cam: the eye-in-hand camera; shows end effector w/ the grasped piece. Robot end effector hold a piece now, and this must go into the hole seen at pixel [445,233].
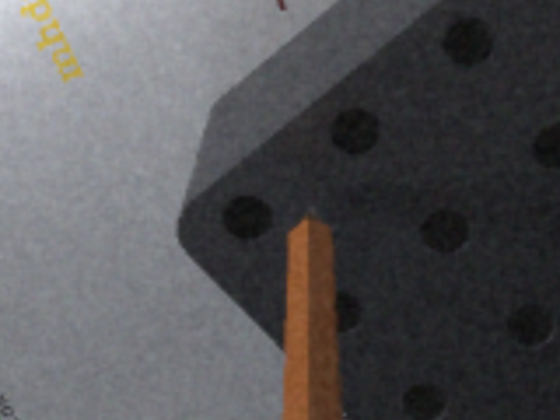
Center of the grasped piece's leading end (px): (311, 209)
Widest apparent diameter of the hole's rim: 47 px
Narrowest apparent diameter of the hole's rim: 42 px
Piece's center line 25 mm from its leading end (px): (311, 274)
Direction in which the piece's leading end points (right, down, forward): [-0.01, -0.25, 0.97]
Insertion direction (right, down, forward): [0.00, -0.24, 0.97]
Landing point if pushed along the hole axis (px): (311, 193)
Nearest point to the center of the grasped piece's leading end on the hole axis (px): (450, 250)
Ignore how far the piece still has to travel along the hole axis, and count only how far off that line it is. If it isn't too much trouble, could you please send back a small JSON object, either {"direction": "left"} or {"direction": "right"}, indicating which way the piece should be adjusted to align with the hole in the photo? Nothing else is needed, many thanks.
{"direction": "right"}
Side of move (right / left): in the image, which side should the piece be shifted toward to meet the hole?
Right
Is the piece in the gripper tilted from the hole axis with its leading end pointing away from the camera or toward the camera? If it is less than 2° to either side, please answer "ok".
ok
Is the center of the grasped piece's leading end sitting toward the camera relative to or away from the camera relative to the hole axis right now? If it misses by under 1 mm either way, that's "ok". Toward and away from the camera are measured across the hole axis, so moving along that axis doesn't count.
Toward
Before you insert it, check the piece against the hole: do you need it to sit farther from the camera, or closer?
Farther
